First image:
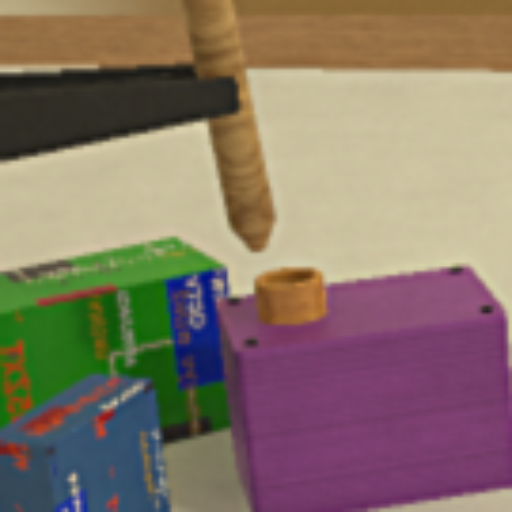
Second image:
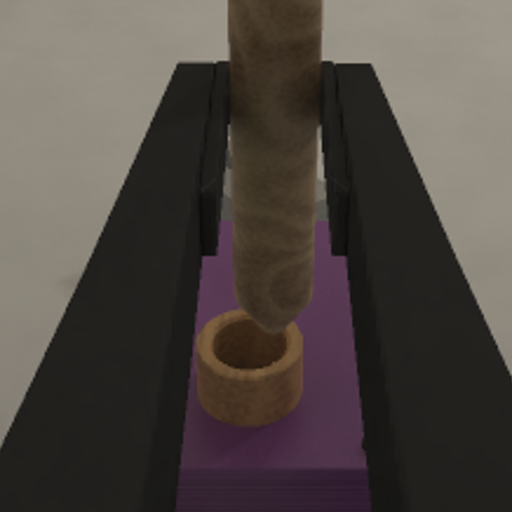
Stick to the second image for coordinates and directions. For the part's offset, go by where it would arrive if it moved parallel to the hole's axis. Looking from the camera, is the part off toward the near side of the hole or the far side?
Near side
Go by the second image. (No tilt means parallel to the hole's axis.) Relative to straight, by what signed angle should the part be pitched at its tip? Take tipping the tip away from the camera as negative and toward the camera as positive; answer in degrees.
+5°
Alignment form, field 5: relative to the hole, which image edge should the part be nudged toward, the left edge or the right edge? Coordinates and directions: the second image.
Left edge
